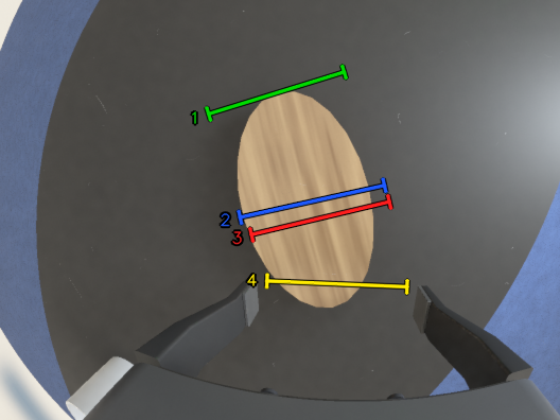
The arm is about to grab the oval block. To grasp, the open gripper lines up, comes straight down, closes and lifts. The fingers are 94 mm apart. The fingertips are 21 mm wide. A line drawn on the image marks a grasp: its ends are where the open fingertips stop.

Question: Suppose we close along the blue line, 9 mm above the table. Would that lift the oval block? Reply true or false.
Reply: true
